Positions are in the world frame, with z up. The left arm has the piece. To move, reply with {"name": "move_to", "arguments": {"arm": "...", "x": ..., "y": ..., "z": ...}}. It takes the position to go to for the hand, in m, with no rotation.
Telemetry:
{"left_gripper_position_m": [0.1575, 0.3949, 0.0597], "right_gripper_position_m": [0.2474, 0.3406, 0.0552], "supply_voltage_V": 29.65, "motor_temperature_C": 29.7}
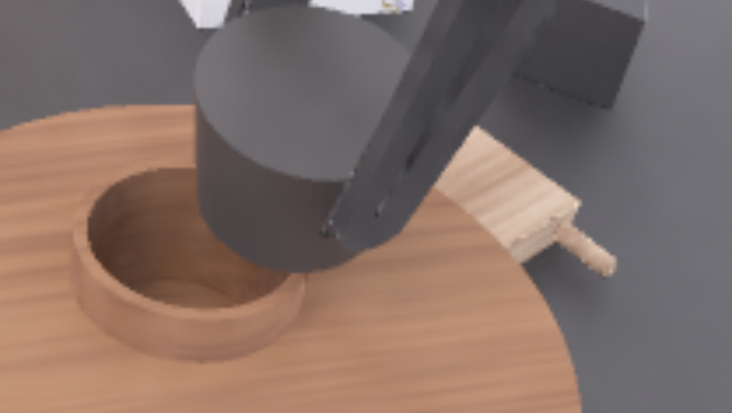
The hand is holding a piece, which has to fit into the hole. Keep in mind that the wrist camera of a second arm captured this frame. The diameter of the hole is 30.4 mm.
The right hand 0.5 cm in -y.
{"name": "move_to", "arguments": {"arm": "right", "x": 0.2474, "y": 0.3356, "z": 0.0552}}
